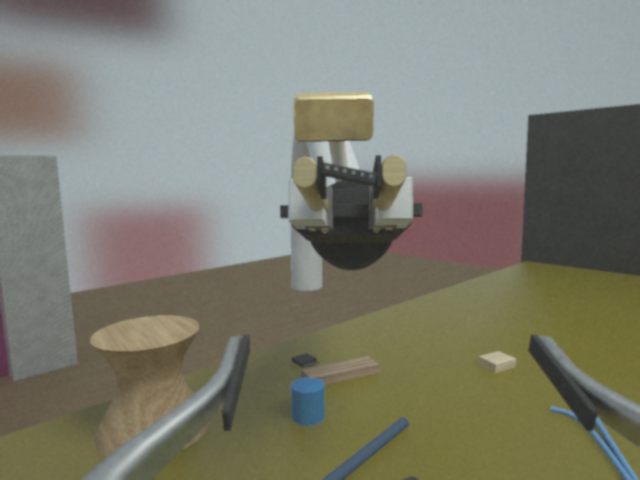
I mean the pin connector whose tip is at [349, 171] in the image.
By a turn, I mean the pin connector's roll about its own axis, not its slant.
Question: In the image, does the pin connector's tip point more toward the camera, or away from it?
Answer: toward
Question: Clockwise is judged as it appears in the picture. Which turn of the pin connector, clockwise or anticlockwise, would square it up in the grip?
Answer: anticlockwise
